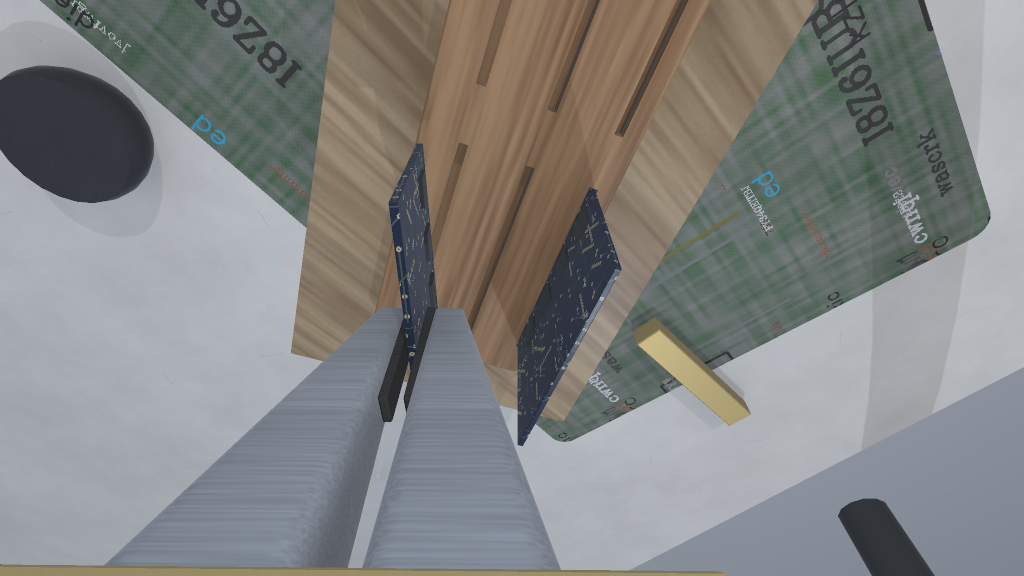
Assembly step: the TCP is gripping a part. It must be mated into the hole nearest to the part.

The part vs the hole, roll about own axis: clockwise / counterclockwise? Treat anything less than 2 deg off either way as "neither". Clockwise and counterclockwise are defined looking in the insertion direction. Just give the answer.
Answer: Counterclockwise
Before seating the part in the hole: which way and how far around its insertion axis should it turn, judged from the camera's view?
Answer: clockwise 19.5°
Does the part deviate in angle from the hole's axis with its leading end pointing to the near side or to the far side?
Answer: Far side
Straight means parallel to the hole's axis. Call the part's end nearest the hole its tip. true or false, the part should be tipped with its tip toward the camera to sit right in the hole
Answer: true
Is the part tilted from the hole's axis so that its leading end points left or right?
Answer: Left
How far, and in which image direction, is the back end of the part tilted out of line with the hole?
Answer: 2.7° to the right
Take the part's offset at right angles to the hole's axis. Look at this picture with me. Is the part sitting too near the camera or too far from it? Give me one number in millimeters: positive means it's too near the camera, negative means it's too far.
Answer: +1.9 mm
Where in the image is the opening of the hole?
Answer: (435, 240)
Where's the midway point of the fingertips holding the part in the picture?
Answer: (422, 317)
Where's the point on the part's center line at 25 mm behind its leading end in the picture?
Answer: (423, 296)
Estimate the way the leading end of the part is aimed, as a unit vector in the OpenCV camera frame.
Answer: [-0.08, -0.47, 0.88]
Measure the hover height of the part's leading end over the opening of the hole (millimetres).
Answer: 12.4
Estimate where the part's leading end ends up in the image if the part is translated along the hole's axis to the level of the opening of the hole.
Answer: (436, 235)
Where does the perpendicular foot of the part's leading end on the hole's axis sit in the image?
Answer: (429, 260)
